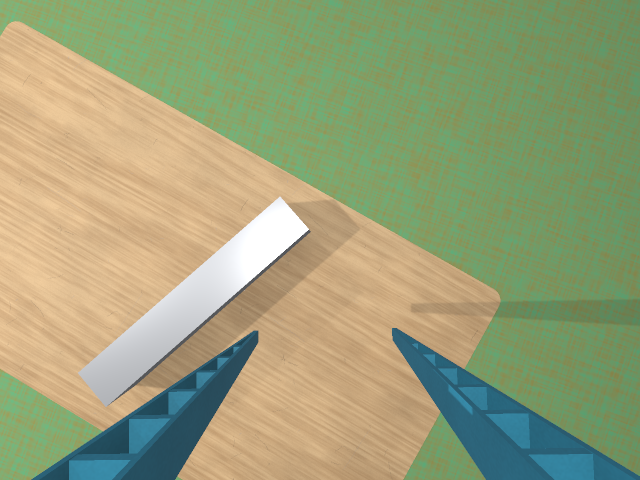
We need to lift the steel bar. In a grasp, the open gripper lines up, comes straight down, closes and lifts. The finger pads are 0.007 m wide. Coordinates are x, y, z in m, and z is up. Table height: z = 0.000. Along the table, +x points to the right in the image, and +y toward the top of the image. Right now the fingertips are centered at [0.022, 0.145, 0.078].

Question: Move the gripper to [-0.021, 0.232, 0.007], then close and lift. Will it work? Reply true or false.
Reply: false

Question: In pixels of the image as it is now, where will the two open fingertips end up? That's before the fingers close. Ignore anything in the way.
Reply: [229, 203] and [317, 201]

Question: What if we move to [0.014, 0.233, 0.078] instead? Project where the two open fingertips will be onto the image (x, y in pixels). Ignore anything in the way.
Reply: [244, 181] and [375, 178]

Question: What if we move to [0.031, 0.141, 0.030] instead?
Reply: [285, 319] and [386, 317]

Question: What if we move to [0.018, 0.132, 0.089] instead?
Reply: [245, 369] and [390, 367]

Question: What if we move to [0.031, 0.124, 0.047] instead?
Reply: [282, 351] and [393, 349]

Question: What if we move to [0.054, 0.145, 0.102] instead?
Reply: [312, 354] and [474, 351]

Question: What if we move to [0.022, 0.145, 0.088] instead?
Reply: [253, 343] and [397, 340]

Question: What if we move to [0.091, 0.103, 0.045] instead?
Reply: [371, 383] and [482, 381]
